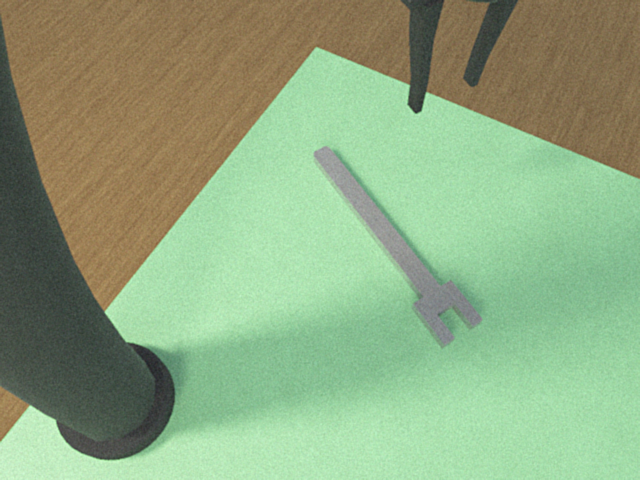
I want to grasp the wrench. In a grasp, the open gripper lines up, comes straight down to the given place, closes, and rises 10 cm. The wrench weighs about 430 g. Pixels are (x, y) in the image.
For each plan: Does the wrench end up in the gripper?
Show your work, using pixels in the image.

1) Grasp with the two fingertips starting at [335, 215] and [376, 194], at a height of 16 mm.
Way in: clear.
Between the pads: nothing. They close 4 mm short of it.
Answer: No
